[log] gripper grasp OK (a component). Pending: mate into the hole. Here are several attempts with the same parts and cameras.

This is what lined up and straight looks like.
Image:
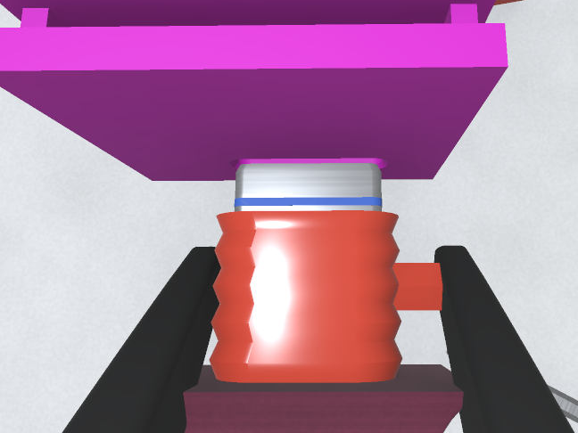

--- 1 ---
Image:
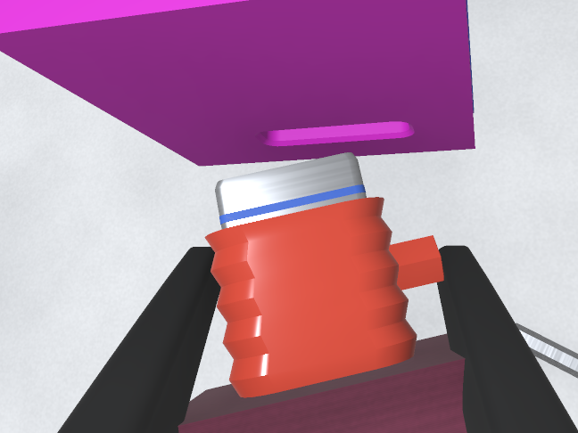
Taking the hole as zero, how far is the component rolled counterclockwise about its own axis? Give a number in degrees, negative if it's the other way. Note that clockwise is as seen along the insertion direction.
-13
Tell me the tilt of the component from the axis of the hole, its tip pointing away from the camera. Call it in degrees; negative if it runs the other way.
-3
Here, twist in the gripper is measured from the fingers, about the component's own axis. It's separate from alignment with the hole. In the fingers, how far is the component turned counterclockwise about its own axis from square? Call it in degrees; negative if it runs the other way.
0
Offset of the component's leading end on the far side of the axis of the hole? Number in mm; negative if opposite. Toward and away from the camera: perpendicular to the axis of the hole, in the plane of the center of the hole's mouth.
3.7
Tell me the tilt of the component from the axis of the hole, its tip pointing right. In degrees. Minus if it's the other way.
-13
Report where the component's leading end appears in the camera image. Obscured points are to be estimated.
[286, 169]
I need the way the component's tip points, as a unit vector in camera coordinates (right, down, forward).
[-0.22, -0.95, 0.21]

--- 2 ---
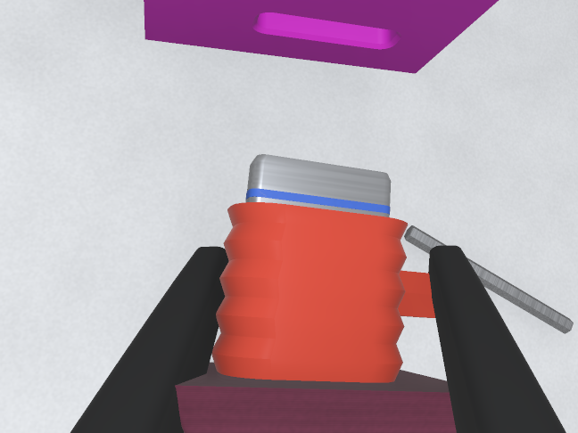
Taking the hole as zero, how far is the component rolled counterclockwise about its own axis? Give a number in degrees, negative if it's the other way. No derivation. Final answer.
-2
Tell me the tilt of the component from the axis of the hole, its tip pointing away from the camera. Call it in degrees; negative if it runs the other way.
1
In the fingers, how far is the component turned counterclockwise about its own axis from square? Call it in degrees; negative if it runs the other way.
-20
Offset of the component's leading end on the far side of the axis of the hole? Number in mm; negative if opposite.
1.8
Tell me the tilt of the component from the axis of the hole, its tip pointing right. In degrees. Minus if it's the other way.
4
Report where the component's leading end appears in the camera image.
[322, 167]
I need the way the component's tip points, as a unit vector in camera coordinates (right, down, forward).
[0.06, -0.96, 0.26]

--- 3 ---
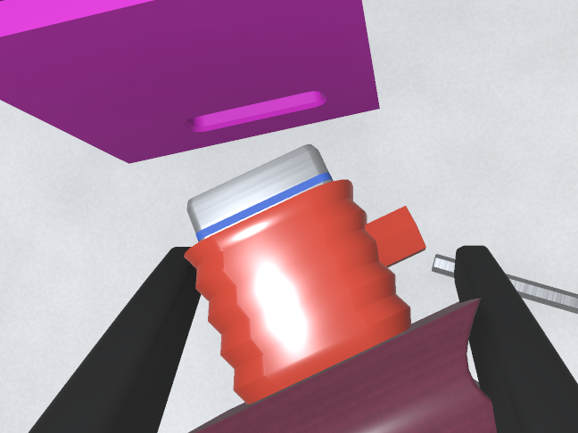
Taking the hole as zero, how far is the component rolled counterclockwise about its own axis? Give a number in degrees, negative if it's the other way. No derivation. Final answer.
-1
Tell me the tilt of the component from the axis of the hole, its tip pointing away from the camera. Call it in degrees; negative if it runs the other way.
3
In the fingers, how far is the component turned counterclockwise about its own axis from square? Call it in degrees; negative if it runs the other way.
6
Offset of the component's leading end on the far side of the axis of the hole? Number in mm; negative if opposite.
-4.9
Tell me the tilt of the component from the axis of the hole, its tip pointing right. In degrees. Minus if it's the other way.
-13
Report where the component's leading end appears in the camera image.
[251, 175]
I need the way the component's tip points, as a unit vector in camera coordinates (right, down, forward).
[-0.41, -0.87, 0.27]

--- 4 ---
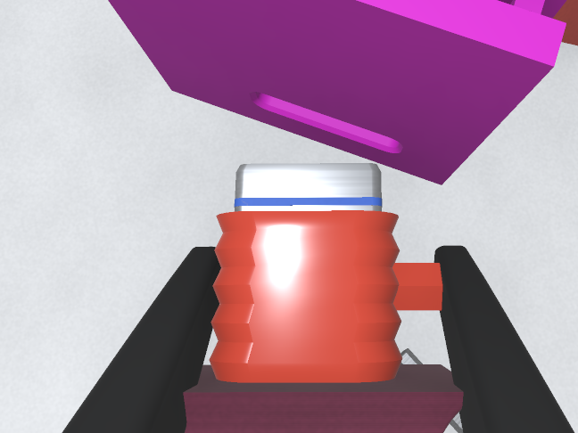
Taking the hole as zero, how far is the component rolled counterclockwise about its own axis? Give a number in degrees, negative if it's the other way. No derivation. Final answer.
2
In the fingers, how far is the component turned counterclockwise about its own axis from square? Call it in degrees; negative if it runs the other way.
0
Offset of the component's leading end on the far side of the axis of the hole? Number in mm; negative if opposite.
4.6
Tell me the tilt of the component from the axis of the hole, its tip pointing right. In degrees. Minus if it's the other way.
-20
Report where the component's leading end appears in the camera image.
[309, 167]
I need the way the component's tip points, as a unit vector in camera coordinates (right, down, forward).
[0.00, -0.97, 0.23]

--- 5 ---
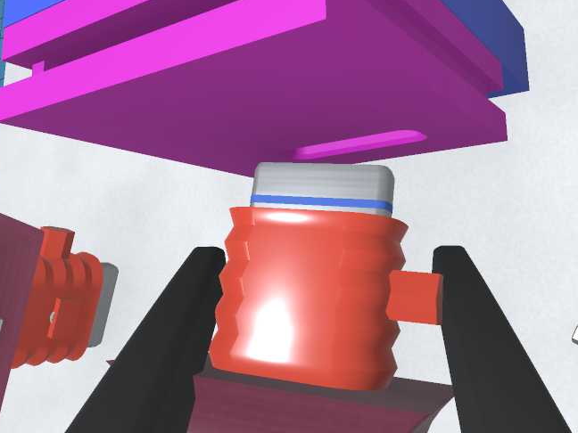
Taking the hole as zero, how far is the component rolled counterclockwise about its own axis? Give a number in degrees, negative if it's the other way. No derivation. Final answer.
-14
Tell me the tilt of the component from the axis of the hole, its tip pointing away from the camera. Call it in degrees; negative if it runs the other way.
2
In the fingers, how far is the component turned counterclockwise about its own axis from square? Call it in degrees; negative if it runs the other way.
18
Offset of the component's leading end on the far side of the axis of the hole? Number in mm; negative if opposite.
2.8
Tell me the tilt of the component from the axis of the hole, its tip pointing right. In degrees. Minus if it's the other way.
7
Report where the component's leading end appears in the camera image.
[324, 167]
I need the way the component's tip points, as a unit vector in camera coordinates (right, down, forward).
[0.11, -0.97, 0.24]

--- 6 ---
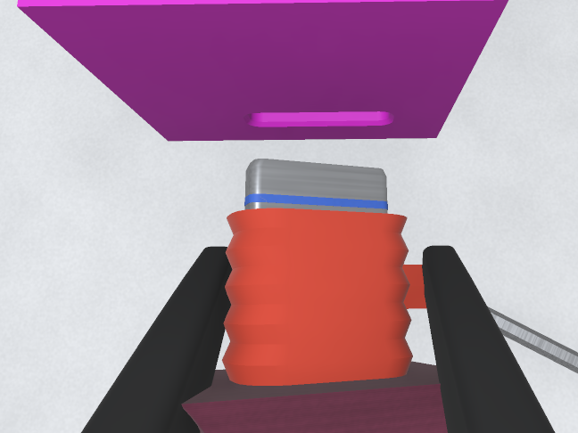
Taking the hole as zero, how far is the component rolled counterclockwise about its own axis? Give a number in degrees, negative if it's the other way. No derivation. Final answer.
-24
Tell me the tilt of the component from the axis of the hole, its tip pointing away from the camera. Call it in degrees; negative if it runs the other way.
0
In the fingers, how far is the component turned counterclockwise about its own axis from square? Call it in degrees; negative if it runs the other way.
-24
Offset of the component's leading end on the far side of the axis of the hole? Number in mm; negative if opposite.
-3.1
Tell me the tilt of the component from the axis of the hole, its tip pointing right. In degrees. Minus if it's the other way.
0
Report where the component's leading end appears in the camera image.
[318, 167]
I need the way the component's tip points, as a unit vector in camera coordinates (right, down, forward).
[-0.01, -0.97, 0.23]

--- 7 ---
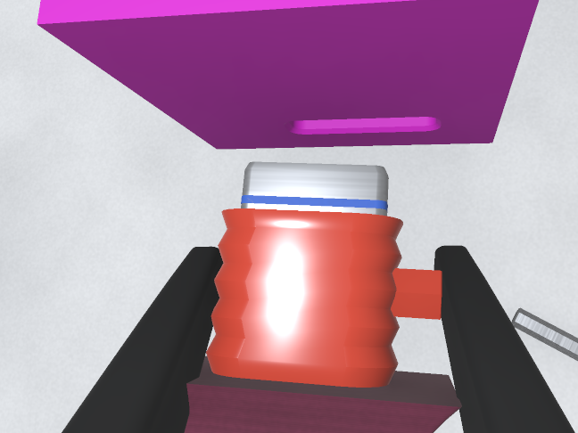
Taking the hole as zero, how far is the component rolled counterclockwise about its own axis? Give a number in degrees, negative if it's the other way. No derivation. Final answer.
-2
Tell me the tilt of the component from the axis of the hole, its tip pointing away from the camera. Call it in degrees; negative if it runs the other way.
0
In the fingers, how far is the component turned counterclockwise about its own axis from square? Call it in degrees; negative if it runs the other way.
7
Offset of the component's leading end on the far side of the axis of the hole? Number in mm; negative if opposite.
1.1
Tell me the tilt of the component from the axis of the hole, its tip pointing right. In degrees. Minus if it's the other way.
2
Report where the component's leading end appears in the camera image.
[317, 167]
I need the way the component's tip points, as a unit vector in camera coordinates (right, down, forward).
[0.06, -0.97, 0.23]
